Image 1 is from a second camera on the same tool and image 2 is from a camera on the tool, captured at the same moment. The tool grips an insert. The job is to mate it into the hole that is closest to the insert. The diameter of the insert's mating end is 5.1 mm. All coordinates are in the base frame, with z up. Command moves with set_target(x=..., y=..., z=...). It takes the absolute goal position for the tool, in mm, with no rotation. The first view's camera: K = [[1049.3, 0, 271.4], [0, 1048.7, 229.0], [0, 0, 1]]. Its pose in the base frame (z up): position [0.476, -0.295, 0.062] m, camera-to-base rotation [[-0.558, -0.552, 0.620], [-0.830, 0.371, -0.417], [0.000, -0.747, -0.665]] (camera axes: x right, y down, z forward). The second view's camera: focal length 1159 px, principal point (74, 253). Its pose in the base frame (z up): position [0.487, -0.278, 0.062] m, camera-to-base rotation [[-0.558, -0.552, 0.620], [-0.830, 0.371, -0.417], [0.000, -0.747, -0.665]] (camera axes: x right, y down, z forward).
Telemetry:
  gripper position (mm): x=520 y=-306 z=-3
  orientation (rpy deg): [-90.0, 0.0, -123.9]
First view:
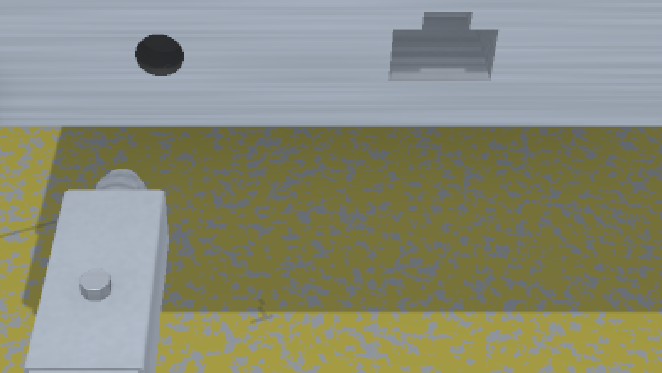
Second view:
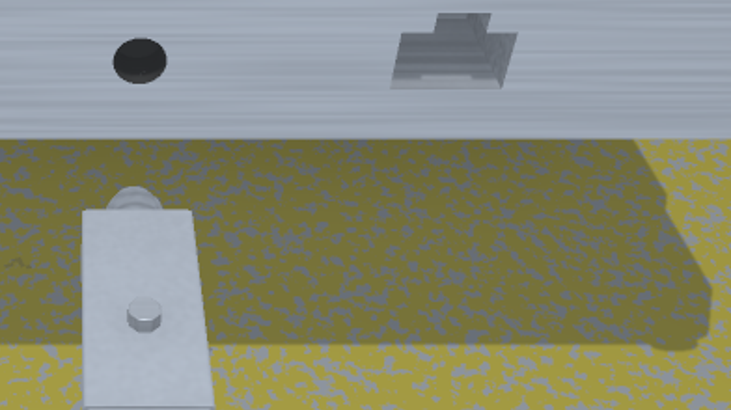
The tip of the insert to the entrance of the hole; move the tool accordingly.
set_target(x=539, y=-321, z=-4)
